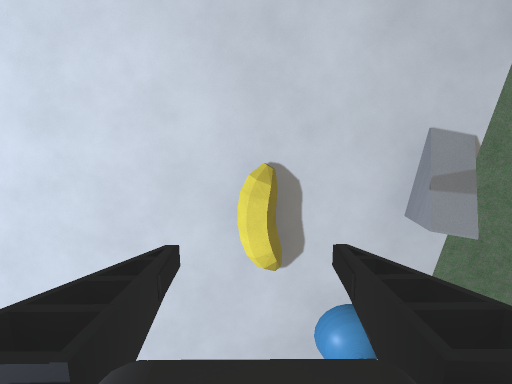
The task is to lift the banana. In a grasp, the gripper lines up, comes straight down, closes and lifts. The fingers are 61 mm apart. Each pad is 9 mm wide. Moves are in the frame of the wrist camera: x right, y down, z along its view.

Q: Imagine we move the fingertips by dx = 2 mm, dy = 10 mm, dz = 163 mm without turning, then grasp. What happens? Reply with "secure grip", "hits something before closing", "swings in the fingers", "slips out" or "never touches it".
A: secure grip
